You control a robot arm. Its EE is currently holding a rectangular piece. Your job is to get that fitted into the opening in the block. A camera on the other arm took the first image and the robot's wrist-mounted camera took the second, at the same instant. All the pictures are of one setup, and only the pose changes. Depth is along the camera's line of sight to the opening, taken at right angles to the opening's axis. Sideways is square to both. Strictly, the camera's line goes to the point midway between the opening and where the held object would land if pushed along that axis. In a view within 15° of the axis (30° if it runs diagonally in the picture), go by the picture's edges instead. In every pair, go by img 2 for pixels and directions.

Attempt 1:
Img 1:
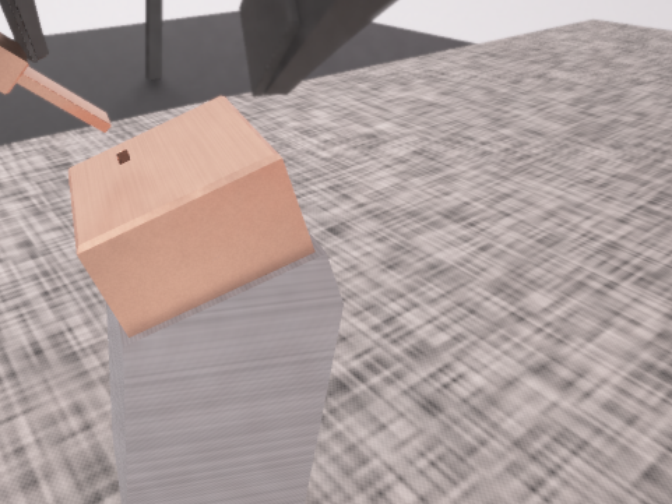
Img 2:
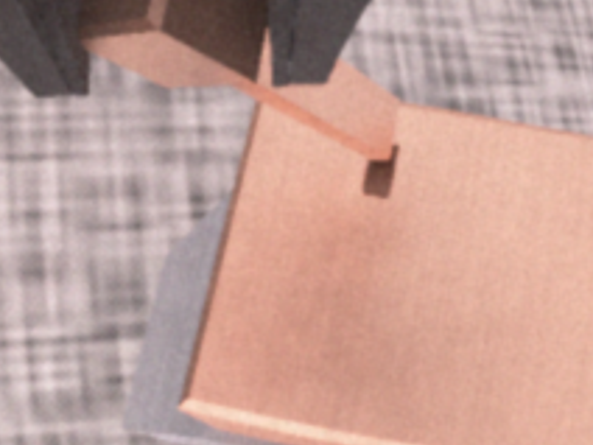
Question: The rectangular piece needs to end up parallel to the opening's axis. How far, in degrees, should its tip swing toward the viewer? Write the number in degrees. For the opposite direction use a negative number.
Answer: 8
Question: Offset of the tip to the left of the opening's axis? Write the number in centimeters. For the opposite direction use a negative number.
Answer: 0.0
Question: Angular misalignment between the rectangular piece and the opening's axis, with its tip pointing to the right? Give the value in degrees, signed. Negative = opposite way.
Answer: 29
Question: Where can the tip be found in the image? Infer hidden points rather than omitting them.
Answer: (384, 129)
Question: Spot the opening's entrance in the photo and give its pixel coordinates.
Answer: (380, 168)

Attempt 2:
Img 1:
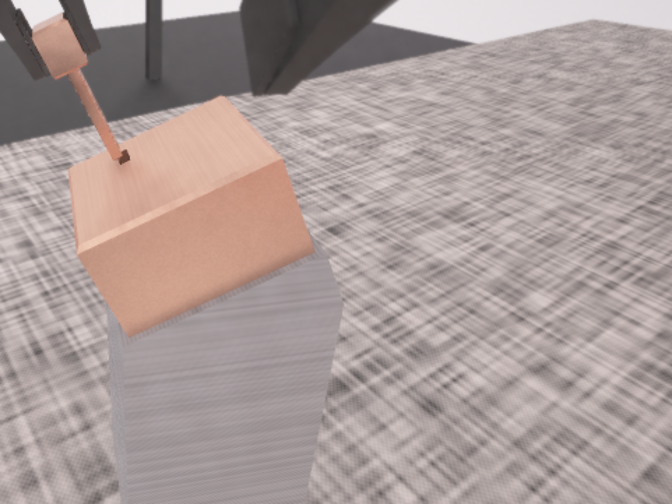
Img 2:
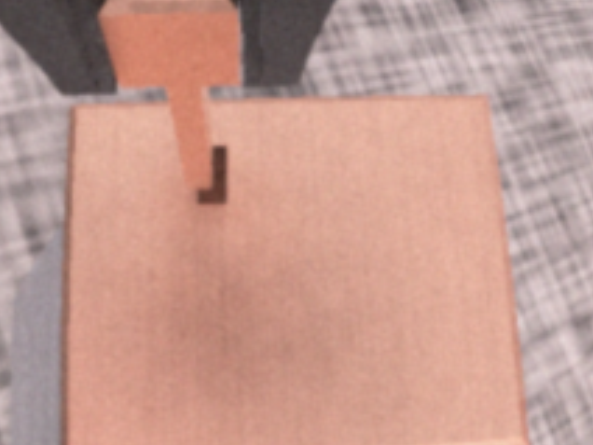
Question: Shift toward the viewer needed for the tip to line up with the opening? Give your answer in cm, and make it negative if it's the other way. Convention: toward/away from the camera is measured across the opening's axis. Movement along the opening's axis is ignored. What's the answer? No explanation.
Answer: 0.2
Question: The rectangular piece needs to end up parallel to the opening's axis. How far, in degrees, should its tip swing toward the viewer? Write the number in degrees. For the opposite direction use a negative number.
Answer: 0
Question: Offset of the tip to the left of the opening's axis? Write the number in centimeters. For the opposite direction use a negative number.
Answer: 0.2
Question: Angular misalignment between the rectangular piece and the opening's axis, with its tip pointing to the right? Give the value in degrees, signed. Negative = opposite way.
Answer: 0
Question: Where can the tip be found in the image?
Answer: (200, 161)
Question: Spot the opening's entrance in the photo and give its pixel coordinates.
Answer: (212, 174)

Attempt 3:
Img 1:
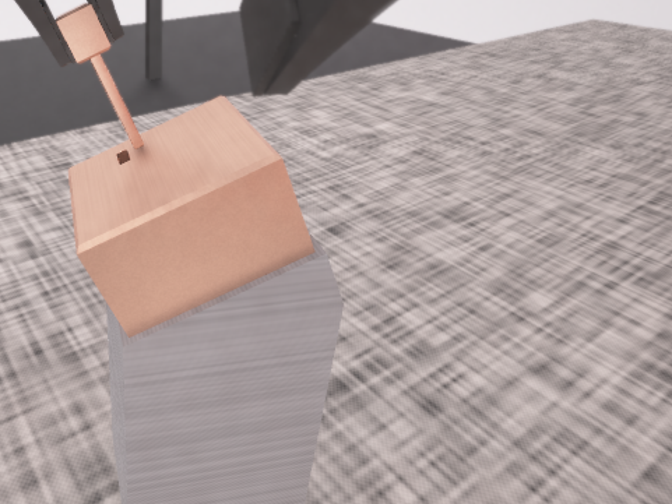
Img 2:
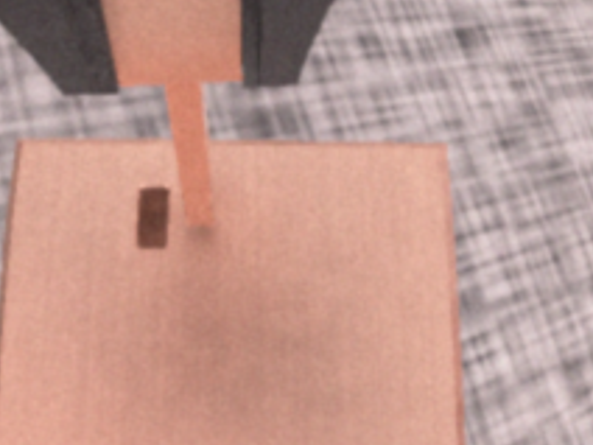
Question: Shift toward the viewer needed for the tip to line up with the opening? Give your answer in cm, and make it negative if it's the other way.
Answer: 0.1
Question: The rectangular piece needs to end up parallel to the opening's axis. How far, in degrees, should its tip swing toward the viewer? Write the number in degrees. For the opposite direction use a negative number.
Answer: -7
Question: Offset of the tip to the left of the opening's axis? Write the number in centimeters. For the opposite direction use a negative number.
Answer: -0.7
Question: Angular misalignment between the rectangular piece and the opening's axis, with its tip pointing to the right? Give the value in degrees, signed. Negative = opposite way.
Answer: -2
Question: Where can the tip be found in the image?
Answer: (199, 199)
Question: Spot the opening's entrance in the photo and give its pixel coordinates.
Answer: (152, 216)

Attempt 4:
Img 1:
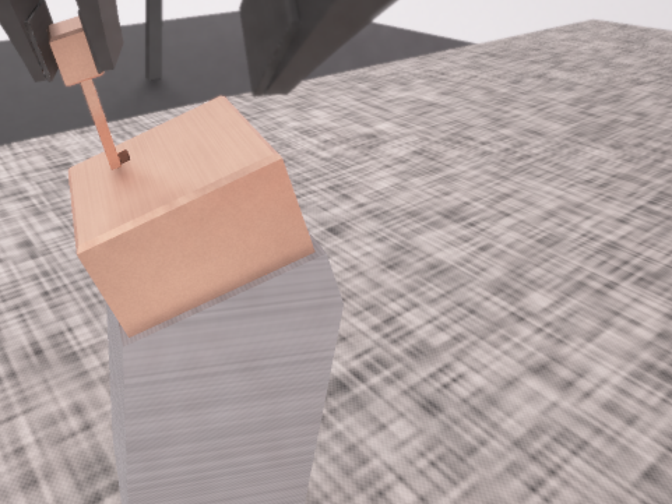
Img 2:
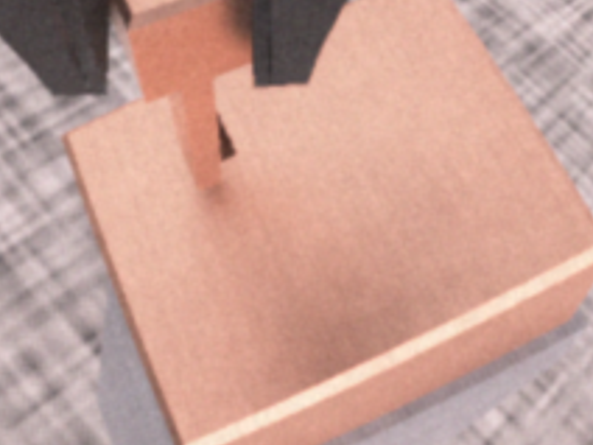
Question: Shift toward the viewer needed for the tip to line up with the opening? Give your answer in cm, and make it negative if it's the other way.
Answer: -0.4
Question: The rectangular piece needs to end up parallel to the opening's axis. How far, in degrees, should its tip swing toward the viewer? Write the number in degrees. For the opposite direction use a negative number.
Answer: 8
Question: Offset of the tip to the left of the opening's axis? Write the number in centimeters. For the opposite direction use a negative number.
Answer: 0.4
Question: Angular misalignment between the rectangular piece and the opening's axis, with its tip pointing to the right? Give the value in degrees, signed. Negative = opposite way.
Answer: -7
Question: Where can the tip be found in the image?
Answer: (199, 161)
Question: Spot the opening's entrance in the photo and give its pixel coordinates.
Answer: (212, 135)
